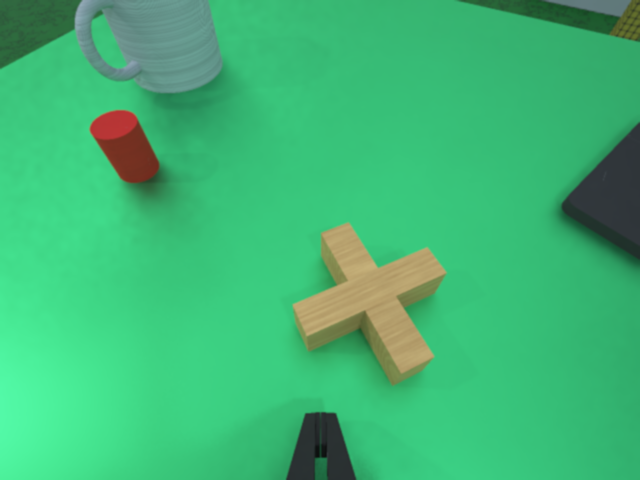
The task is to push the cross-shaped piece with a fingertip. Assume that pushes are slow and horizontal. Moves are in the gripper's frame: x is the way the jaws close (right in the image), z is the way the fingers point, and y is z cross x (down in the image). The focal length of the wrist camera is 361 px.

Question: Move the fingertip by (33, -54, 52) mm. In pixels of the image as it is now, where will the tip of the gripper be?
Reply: (378, 272)

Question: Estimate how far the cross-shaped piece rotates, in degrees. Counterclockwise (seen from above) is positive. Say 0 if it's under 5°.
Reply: 0
